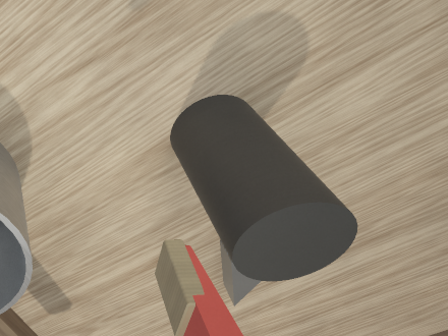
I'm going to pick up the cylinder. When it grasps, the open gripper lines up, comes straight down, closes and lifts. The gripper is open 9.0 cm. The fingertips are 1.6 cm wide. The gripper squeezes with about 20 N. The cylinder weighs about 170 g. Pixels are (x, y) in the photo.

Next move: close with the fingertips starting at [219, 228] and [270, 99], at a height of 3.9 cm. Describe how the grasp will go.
It's held firmly, and lifts cleanly.
